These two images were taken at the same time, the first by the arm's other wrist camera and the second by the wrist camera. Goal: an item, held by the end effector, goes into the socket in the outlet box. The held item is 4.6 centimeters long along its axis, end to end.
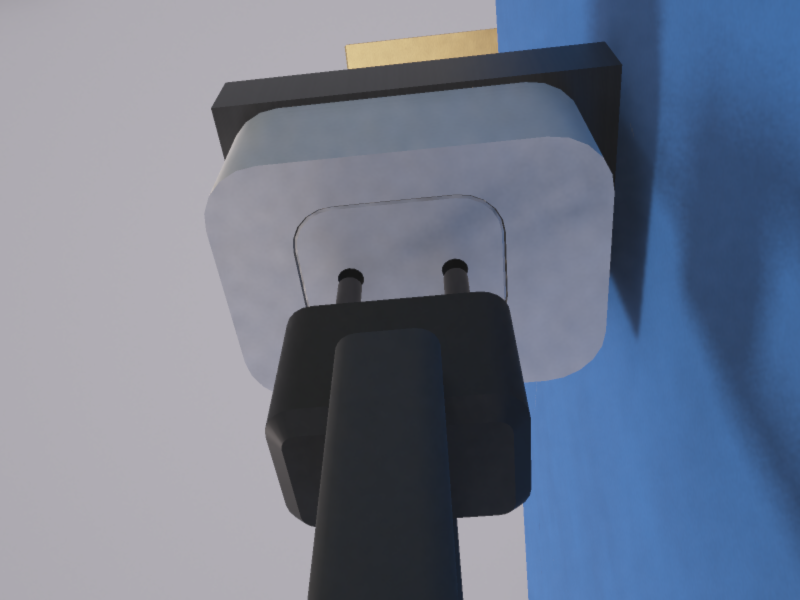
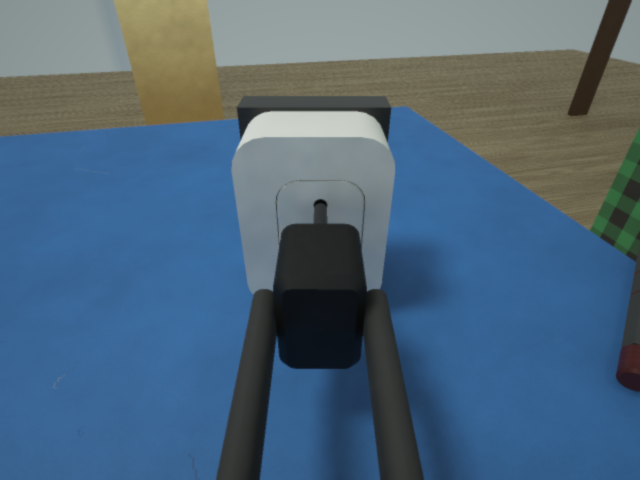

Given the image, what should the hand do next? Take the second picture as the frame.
It's lined up and straight, so guide it straight in.
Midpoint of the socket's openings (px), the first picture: (402, 274)
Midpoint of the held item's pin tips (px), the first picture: (402, 281)
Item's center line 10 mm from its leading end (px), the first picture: (402, 314)
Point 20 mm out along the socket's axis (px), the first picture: (402, 343)
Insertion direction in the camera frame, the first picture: [0.00, -0.58, 0.82]
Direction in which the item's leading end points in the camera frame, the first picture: [0.00, -0.58, 0.81]
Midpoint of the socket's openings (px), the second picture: (320, 228)
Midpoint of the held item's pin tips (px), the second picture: (320, 232)
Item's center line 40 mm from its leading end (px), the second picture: (319, 316)
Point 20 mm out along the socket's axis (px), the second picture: (320, 264)
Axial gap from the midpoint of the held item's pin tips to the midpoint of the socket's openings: 0.0022 m
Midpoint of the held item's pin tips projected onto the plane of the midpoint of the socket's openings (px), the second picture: (320, 228)
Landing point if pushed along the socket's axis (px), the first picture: (402, 274)
